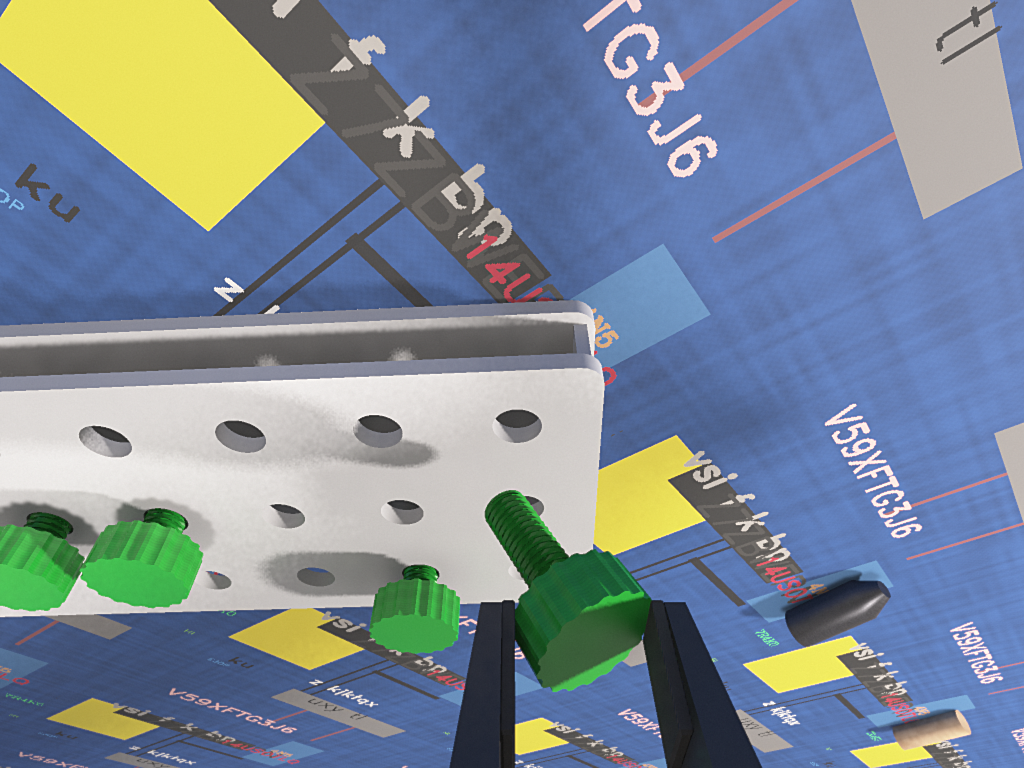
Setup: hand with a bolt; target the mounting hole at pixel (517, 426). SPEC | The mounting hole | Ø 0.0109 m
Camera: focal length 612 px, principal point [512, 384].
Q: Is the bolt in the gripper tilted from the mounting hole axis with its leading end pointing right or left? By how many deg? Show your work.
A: Leading end at [503, 506]
30 mm back along its center line: [577, 613]
If it were straight, that would be at [502, 644]
The difference has a component of 74.4 px right
At about 5.53 px/mm, that's 74.4 / 5.53 = 13.5 mm
Its rear end leans asin(13.5 / 30) = 27° that way, so its leading end points left
Answer: 27 degrees left
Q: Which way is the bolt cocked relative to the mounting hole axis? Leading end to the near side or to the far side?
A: Far side
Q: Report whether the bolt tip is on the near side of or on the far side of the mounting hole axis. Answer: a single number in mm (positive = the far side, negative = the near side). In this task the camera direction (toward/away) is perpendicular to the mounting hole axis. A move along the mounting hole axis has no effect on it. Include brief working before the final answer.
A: Leading end at [503, 506], mounting hole at [517, 426]
Gap along the axis ≈ 13.4 mm
Pushed straight in, it lands at [504, 459]
Its miss has a component of 32.4 px to the far side
Scale that way ≈ 2.91 px/mm
Offset = 32.4 / 2.91 = 11.1 mm
Answer: 11.1
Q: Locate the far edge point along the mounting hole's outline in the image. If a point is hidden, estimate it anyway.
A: [517, 442]
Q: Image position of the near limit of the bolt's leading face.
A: [502, 491]
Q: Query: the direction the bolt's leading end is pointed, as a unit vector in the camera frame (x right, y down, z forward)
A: [-0.45, -0.49, 0.74]
